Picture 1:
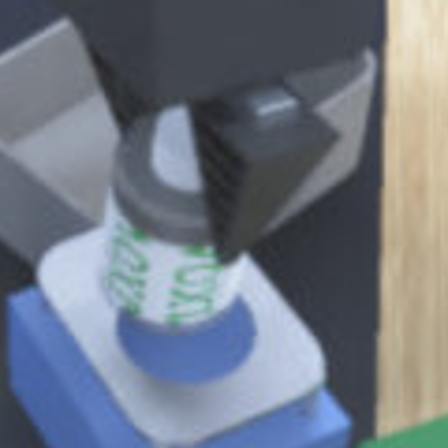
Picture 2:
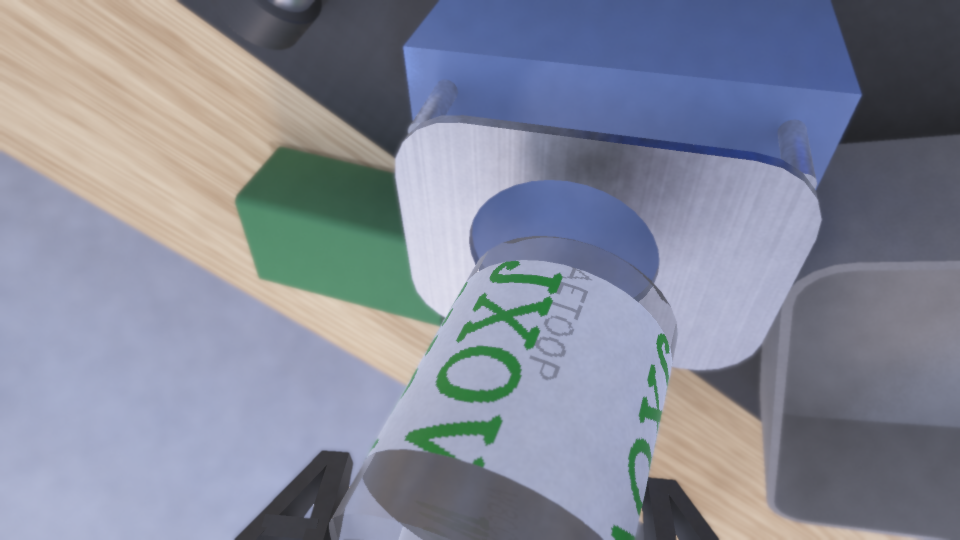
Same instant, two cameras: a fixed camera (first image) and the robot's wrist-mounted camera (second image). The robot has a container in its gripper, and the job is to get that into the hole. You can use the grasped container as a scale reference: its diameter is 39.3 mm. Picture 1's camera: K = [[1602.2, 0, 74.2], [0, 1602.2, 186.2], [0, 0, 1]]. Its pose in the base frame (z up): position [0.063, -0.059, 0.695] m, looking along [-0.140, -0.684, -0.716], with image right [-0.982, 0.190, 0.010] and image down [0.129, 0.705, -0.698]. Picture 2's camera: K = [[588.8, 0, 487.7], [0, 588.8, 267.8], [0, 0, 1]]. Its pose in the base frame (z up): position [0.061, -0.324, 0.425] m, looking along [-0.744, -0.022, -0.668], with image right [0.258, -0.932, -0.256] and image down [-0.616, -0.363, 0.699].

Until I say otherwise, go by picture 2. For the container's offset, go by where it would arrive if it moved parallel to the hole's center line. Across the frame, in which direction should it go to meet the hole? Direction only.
left

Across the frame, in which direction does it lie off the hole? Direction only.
right

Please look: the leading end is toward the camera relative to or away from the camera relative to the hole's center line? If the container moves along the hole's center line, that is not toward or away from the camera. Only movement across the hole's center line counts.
toward

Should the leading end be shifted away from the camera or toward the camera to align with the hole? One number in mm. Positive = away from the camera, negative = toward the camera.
5

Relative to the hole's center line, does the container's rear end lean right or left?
left
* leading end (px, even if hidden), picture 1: [166, 281]
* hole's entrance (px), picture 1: [186, 327]
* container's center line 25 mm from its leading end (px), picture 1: [177, 228]
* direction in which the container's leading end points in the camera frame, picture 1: [-0.07, 0.62, 0.78]
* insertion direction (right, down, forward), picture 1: [-0.01, 0.70, 0.72]
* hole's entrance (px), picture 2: [560, 257]
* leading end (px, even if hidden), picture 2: [570, 309]
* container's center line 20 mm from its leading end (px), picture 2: [537, 397]
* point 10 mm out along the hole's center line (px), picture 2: [551, 291]
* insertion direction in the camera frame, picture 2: [0.26, -0.70, 0.67]
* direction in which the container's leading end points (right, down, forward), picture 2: [0.37, -0.68, 0.64]
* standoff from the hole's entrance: 18 mm
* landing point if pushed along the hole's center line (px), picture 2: [584, 245]
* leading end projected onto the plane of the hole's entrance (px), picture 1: [163, 321]
